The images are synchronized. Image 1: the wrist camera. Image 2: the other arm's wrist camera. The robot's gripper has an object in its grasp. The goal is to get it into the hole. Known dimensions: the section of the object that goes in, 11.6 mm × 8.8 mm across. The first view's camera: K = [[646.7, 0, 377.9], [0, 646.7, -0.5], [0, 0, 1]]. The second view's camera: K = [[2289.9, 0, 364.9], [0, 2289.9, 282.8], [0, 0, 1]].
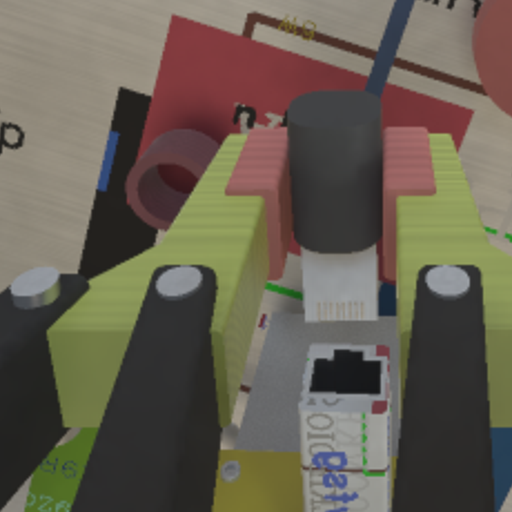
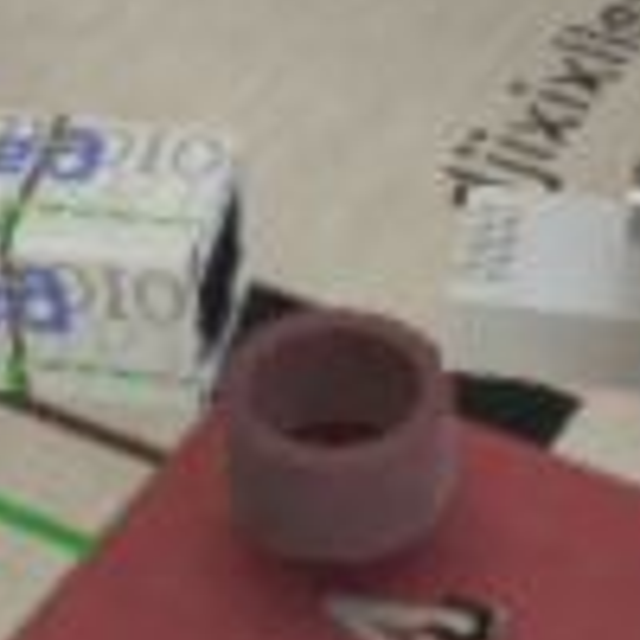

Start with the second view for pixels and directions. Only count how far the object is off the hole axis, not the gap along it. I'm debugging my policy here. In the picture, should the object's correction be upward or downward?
Downward
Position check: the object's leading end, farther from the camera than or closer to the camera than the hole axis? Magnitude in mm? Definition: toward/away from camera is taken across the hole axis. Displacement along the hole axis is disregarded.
1 mm closer
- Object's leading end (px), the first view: (342, 307)
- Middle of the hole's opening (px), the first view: (346, 376)
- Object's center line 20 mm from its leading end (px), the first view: (338, 200)
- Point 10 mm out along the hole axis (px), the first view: (345, 329)
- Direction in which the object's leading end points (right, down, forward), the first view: [0.02, 0.97, 0.26]
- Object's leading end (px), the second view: (454, 275)
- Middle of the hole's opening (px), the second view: (219, 273)
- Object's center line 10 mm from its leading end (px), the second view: (601, 292)
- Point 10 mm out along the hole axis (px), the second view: (361, 288)
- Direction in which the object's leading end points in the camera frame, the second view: [-0.99, -0.12, 0.12]
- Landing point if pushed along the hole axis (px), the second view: (218, 249)
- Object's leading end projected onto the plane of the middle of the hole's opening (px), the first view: (344, 386)
